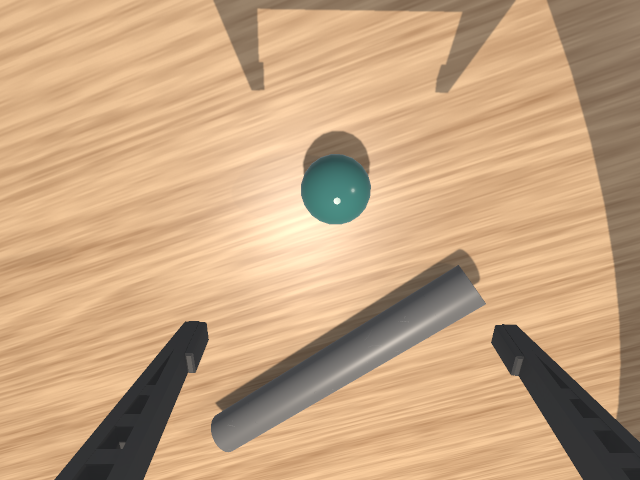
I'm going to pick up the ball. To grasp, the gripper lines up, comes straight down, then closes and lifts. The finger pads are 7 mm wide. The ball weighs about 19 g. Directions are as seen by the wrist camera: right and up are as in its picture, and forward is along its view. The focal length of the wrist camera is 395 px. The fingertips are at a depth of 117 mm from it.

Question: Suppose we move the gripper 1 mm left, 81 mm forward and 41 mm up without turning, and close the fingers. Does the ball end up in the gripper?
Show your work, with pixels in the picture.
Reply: Open fingertips: [252, 211] and [420, 213]
Their height above the table: 49 mm
Way in: clear.
Between the pads: nothing. They close 10 mm short of it.
Answer: No.
